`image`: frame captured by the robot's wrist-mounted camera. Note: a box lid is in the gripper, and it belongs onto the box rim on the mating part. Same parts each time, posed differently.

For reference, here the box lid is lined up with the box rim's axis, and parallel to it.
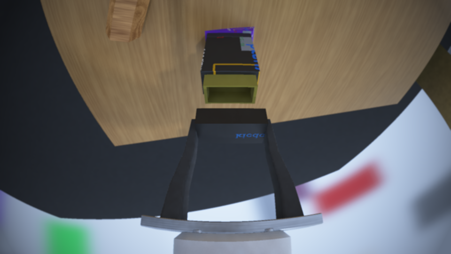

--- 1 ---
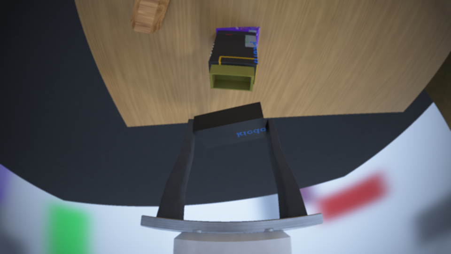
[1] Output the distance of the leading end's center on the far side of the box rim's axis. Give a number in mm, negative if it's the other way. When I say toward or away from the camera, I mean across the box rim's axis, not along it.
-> -12.8
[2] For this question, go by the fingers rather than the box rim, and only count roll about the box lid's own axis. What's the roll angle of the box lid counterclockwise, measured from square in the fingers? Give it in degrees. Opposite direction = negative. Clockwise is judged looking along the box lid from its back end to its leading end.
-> 17
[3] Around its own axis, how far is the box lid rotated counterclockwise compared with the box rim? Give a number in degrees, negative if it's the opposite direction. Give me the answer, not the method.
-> 17
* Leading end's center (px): (230, 119)
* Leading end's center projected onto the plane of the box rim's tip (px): (235, 72)
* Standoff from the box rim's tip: 52.3 mm

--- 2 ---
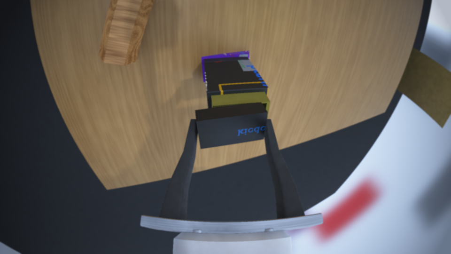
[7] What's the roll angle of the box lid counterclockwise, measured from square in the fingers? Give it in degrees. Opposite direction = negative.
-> 1
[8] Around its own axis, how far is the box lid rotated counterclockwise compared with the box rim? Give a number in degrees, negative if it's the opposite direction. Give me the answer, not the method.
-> 0
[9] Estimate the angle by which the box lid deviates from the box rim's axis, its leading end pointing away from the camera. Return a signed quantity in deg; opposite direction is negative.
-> 1
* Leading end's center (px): (229, 119)
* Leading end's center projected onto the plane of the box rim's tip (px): (228, 116)
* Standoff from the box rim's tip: 3.6 mm

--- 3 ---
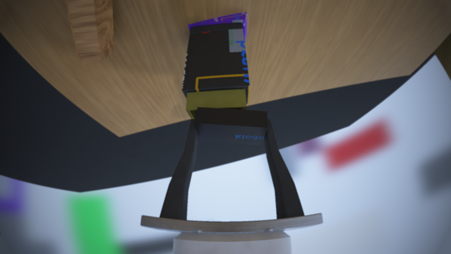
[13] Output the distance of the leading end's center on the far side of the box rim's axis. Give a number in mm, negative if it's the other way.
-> -1.4
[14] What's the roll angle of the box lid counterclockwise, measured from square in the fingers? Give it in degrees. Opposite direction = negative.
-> 0
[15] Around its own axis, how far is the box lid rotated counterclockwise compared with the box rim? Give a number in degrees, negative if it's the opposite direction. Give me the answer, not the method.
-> -4
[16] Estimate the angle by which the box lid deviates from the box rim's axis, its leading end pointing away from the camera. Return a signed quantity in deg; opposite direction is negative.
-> 11
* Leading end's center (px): (231, 118)
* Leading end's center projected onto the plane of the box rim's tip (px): (231, 113)
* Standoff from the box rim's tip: 4.4 mm

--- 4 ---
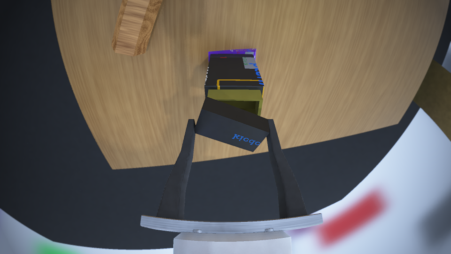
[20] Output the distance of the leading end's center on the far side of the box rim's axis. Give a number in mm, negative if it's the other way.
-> -1.7
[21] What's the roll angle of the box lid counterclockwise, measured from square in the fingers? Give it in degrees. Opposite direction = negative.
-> -20
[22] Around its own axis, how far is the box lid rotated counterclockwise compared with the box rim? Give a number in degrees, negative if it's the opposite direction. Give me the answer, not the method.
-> -20
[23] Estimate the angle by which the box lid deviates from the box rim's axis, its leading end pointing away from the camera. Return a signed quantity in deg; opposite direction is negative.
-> -2
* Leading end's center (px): (232, 119)
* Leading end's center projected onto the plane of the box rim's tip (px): (231, 108)
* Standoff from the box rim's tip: 12.6 mm

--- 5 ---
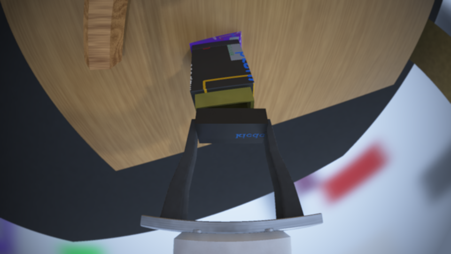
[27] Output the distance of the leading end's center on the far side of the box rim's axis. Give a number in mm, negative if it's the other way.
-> -0.4
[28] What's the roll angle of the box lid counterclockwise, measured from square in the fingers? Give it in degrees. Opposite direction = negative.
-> 0
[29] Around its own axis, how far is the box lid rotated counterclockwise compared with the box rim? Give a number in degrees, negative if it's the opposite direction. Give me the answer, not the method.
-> -4
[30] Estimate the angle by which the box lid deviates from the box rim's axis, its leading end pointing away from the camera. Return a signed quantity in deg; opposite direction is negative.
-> 0
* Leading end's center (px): (230, 119)
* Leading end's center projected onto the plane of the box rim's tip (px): (229, 112)
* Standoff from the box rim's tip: 6.4 mm

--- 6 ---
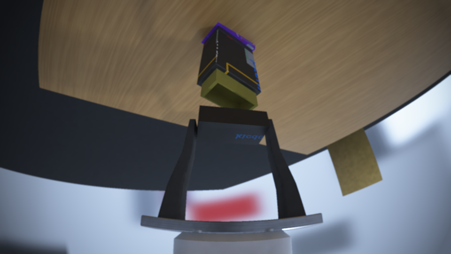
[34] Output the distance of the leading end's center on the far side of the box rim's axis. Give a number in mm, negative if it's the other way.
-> 0.2
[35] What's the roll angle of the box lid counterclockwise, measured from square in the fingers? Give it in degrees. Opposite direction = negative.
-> -11
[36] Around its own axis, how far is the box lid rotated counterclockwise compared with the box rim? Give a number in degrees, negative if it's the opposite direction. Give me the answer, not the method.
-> 28
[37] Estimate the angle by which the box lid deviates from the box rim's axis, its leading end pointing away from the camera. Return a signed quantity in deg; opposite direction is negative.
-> -1
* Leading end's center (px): (230, 119)
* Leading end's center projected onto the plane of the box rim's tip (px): (230, 101)
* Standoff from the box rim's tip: 17.2 mm

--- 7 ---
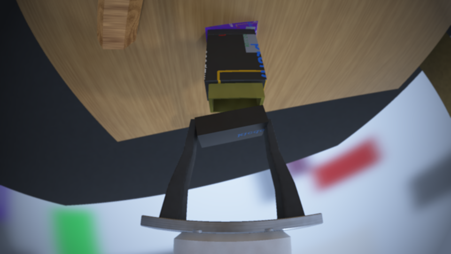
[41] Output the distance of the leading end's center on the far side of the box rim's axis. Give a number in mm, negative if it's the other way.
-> -5.4
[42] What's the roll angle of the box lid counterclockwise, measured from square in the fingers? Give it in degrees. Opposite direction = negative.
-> -1
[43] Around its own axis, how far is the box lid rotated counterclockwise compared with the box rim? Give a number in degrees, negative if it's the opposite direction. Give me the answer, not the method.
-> -1
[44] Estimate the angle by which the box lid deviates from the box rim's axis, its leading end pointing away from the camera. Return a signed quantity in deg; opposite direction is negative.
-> -4
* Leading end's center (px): (228, 118)
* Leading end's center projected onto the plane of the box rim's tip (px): (228, 101)
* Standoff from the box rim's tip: 14.7 mm
